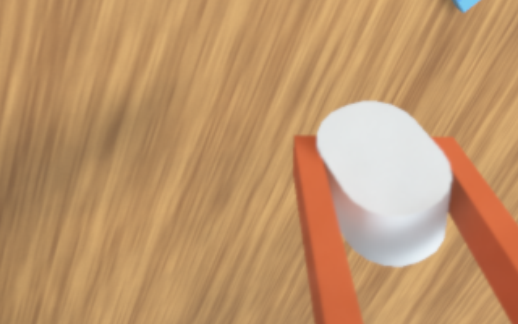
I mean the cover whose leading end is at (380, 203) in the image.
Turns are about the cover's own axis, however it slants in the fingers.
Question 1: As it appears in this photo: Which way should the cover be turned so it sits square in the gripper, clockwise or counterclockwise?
Clockwise

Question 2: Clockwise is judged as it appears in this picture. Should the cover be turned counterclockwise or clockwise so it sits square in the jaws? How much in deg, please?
Clockwise, 21°

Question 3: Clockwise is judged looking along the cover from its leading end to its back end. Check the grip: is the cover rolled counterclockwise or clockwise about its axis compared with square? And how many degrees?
Clockwise, 21°

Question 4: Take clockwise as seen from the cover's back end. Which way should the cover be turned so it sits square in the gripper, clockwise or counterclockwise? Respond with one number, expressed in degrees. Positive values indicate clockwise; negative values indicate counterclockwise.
+21
